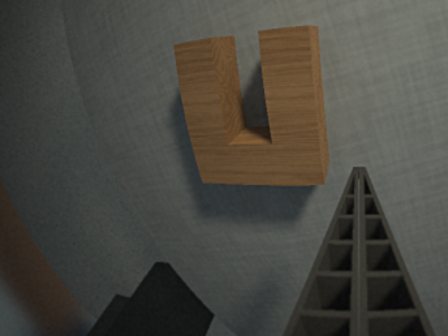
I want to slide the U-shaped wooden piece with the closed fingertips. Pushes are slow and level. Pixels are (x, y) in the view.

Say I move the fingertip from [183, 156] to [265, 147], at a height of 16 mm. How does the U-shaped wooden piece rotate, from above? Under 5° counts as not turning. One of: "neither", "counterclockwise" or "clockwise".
counterclockwise
